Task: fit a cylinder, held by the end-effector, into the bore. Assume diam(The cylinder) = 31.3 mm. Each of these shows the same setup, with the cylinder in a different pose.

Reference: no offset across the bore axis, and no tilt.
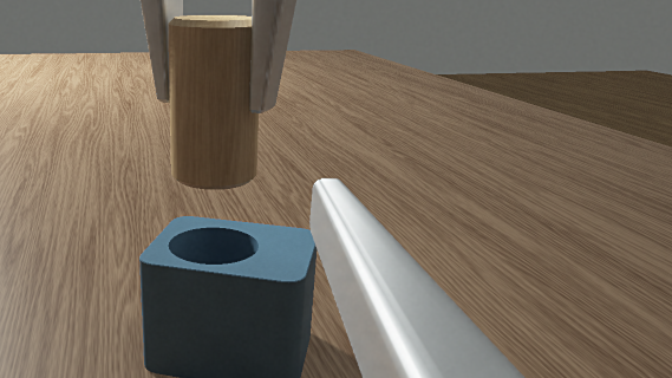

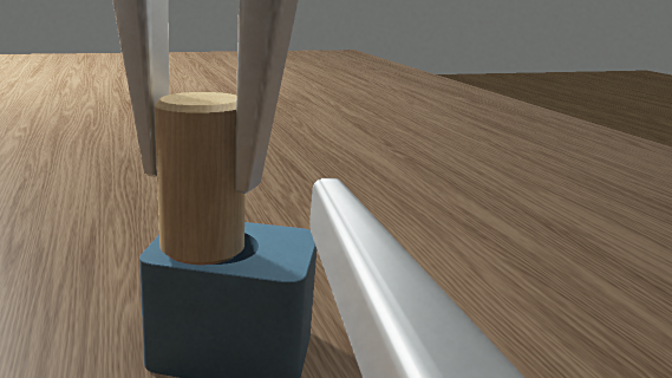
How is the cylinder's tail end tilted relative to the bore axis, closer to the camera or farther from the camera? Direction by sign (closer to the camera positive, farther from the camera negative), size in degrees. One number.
-1
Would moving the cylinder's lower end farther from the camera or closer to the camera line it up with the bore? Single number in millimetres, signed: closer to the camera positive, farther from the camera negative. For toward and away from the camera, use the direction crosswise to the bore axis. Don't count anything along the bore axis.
-7.5
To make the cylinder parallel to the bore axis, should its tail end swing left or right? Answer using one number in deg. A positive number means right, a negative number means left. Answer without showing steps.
1
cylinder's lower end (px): (202, 249)
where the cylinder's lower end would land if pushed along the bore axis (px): (202, 253)
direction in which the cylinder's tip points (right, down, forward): [0.01, 0.94, 0.35]

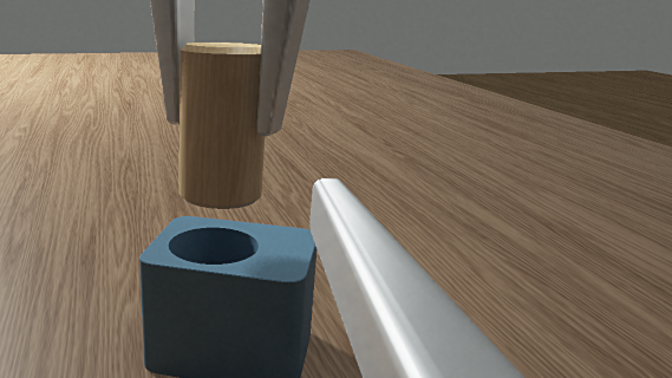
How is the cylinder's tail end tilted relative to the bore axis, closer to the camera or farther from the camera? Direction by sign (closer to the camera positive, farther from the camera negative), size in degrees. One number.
-3
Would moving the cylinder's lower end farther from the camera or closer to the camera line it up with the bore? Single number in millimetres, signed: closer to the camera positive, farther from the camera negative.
4.3
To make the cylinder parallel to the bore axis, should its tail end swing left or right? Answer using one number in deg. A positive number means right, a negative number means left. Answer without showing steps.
-1
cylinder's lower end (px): (220, 197)
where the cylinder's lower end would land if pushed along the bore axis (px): (219, 240)
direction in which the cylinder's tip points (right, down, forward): [-0.03, 0.94, 0.33]

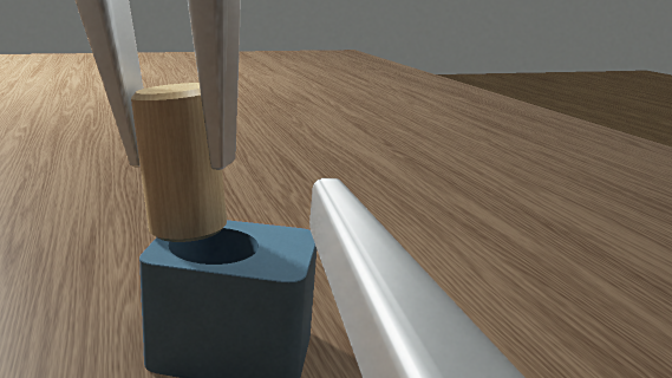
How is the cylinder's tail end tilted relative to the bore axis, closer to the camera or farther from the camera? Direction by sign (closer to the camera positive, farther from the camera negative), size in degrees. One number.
-3
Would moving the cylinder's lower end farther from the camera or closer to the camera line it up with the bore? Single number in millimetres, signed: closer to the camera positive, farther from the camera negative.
11.0
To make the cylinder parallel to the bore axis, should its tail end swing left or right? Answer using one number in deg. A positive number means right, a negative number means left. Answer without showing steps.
6
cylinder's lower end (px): (188, 229)
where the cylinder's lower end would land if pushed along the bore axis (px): (188, 233)
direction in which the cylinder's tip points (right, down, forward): [0.09, 0.94, 0.32]

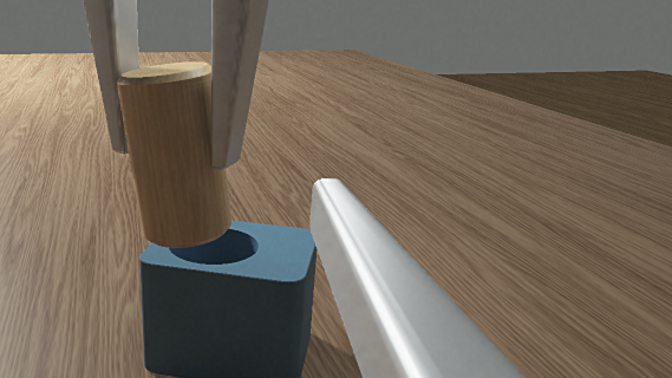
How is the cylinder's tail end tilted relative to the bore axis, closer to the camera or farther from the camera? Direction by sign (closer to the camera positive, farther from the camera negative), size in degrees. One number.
-1
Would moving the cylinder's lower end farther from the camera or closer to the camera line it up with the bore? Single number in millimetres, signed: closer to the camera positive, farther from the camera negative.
-17.5
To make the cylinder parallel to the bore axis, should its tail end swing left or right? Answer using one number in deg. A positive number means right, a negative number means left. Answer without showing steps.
7
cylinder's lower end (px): (188, 231)
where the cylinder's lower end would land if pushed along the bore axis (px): (188, 265)
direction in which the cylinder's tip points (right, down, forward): [0.12, 0.92, 0.36]
